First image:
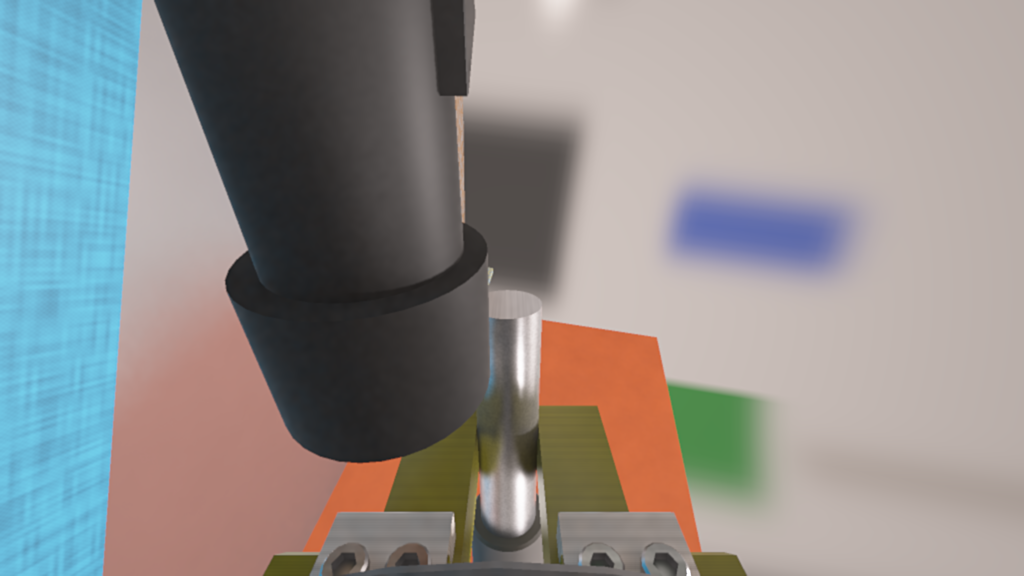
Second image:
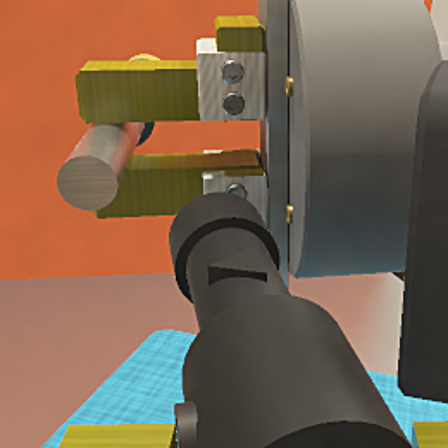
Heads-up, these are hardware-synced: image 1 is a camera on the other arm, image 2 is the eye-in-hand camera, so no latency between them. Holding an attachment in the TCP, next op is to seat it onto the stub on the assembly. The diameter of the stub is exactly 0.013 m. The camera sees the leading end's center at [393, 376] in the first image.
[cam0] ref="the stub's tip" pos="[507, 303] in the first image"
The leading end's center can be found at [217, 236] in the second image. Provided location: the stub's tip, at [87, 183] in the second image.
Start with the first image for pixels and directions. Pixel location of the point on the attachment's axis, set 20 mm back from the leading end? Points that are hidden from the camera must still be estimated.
[358, 203]
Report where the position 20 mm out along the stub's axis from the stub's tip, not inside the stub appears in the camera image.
[506, 193]
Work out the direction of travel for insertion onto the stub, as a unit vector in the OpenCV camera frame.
[0.00, 0.93, 0.37]
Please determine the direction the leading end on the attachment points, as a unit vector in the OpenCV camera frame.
[-0.01, 0.86, 0.51]
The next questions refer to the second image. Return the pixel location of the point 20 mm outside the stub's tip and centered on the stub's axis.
[67, 219]
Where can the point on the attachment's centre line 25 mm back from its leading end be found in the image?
[236, 287]
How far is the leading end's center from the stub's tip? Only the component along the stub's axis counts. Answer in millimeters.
3.5 mm
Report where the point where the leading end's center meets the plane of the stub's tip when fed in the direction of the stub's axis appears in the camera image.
[217, 230]
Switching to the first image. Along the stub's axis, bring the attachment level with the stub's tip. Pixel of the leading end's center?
[396, 402]
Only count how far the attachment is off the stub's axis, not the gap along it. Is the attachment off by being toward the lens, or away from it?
Toward the lens, 26.0 mm.
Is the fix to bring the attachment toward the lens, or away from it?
Away from the lens, 26.0 mm.
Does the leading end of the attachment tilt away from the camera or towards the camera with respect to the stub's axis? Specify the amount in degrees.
9 degrees away
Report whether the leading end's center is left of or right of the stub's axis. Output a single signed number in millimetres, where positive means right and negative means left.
-16.4
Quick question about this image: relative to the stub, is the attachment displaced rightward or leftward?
It's displaced leftward.
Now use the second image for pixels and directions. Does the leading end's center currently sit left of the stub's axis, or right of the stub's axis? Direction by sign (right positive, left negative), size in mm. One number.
30.5
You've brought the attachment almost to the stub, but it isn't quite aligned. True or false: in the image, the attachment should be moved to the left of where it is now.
True
